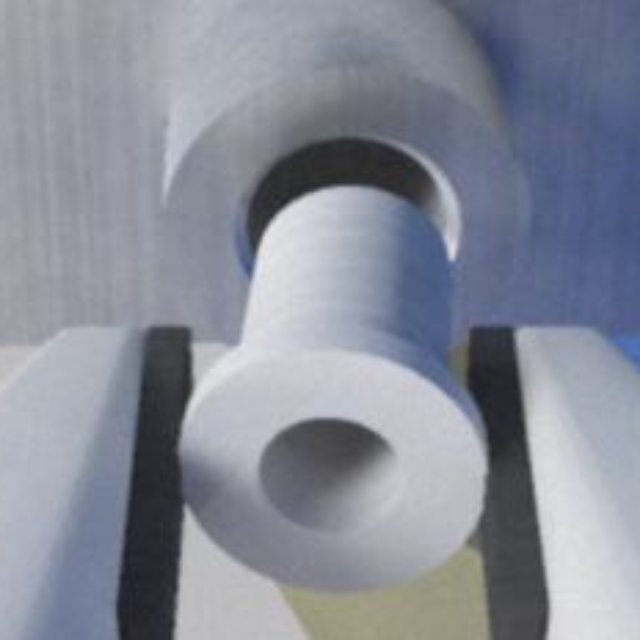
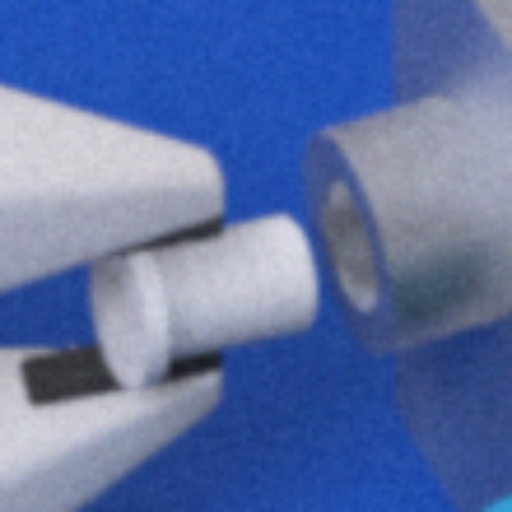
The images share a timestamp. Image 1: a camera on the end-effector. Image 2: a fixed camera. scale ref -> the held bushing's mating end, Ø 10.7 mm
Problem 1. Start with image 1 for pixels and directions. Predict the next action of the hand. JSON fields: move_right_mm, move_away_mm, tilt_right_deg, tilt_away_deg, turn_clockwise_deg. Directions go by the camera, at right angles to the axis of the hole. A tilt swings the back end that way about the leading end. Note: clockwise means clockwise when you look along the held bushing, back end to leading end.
{"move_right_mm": -0.2, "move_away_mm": 1.5, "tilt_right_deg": 7, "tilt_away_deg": 1, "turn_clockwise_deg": 0}
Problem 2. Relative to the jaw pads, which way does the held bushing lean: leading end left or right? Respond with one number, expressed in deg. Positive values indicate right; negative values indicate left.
+5
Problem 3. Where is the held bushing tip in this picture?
(354, 269)
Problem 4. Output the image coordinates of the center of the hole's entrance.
(347, 230)
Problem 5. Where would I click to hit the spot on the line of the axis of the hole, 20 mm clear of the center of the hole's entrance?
(372, 457)
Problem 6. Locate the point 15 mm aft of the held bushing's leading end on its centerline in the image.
(334, 447)
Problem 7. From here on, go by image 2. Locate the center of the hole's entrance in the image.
(347, 243)
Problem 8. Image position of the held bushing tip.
(292, 273)
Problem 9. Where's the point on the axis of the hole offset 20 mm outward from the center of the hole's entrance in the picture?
(144, 307)
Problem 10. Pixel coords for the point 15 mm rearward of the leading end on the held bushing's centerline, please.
(139, 305)
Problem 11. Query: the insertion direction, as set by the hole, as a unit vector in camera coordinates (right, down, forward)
[0.89, -0.23, 0.40]
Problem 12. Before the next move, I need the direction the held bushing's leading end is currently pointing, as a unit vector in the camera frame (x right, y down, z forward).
[0.88, -0.12, 0.47]
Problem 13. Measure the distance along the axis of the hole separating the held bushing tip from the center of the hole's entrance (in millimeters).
6.2 mm
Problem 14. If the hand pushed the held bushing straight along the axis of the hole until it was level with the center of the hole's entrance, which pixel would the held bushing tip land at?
(354, 253)
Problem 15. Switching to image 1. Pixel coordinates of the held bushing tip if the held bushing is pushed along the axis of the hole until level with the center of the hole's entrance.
(347, 209)
